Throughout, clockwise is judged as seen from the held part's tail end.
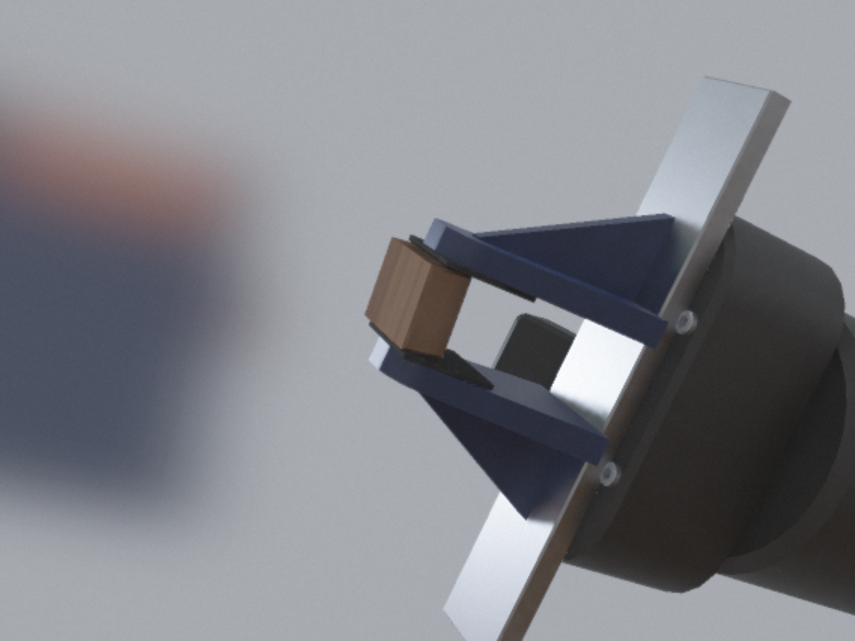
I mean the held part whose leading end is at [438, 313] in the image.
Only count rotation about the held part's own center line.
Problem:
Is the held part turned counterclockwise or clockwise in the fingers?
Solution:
clockwise

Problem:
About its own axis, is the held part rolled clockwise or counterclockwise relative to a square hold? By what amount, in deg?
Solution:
clockwise, 6 deg
